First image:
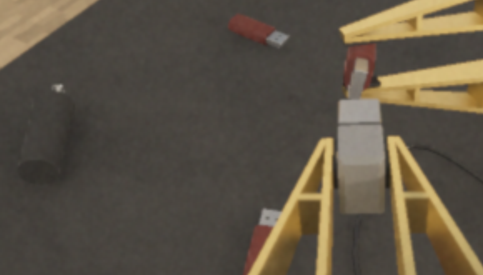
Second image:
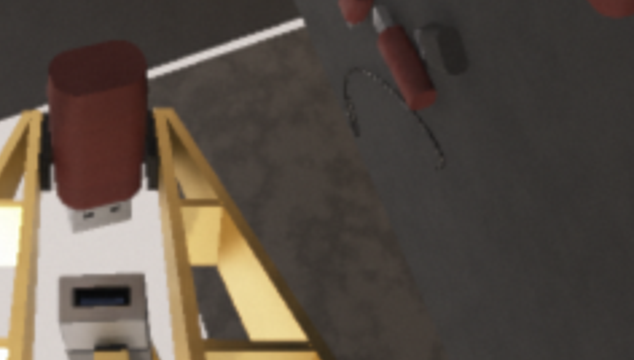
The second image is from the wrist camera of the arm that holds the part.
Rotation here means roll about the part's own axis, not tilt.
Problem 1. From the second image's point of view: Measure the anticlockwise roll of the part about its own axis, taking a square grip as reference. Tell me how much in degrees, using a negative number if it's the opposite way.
15
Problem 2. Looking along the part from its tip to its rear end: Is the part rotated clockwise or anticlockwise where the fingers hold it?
clockwise
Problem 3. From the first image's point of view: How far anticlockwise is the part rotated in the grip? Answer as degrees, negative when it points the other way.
-15
